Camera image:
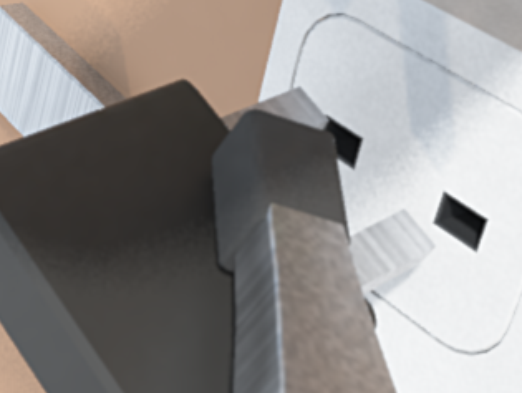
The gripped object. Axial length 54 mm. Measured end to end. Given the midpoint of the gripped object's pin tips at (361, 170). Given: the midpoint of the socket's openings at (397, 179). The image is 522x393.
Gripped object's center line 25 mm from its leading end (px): (226, 234)
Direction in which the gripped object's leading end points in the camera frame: [0.78, -0.28, 0.56]
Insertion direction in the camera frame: [0.79, -0.16, 0.59]
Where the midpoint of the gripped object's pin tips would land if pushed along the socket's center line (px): (390, 162)
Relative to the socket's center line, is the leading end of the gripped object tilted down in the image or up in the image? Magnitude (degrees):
7 degrees up
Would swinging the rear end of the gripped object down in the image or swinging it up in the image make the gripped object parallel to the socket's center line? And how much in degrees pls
7 degrees up
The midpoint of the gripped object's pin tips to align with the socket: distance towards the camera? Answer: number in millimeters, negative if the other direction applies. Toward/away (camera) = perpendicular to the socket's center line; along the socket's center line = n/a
0.2
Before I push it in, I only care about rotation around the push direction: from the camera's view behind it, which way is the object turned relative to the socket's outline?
Clockwise
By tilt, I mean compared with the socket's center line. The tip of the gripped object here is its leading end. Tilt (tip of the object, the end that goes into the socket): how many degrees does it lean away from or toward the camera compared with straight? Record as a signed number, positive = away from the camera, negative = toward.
-3°
